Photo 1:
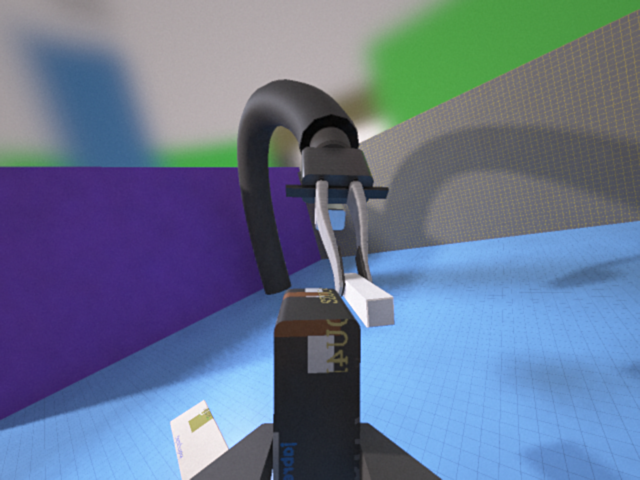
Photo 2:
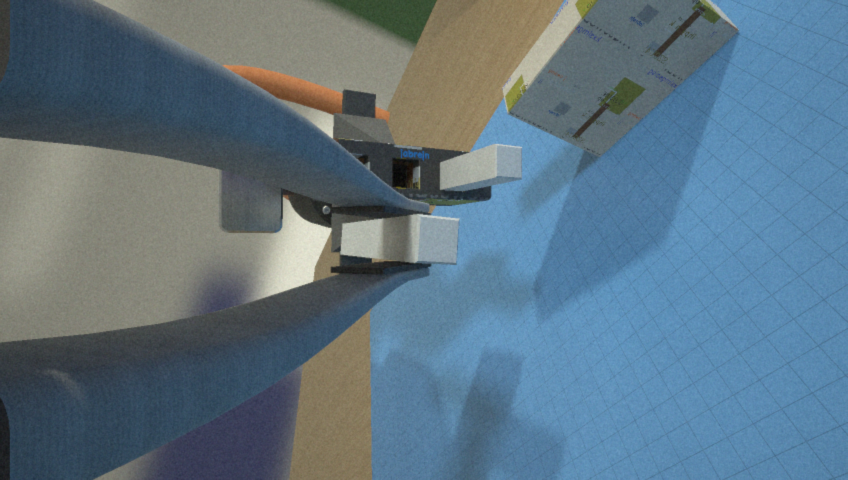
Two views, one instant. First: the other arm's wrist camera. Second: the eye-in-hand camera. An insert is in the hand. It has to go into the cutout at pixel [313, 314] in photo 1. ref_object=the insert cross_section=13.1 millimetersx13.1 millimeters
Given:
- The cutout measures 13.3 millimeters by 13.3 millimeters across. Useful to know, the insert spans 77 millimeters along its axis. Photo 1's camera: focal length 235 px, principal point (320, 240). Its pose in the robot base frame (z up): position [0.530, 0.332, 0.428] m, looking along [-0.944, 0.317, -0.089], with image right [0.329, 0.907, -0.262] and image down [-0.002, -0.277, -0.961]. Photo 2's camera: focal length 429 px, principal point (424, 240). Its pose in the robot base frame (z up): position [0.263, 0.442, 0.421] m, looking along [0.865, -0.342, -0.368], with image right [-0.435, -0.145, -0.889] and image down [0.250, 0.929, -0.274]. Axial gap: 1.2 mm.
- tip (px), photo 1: (380, 312)
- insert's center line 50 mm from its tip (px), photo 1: (355, 289)
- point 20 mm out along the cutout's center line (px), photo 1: (311, 301)
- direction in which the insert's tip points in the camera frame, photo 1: [0.08, 0.01, -1.00]
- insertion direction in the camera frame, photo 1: [0.08, 0.01, -1.00]
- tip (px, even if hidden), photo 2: (356, 240)
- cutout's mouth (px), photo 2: (354, 169)
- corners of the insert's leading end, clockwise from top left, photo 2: (343, 225), (369, 227), (368, 254), (341, 252)
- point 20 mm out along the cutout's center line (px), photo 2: (369, 162)
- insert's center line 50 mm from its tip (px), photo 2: (400, 240)
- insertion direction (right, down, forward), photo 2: [-0.44, 0.00, 0.90]
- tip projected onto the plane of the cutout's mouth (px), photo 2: (355, 240)
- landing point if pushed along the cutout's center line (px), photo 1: (381, 313)
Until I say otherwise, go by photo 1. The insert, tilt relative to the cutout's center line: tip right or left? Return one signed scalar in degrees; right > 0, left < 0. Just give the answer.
0
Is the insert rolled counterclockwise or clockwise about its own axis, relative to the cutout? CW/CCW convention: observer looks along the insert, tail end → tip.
clockwise
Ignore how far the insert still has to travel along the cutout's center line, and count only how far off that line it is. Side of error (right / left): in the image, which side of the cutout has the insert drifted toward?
Right
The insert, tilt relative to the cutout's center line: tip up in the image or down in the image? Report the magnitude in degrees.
0°
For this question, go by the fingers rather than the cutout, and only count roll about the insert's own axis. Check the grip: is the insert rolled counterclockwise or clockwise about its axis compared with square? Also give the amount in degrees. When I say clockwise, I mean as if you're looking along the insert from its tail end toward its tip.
clockwise, 4°
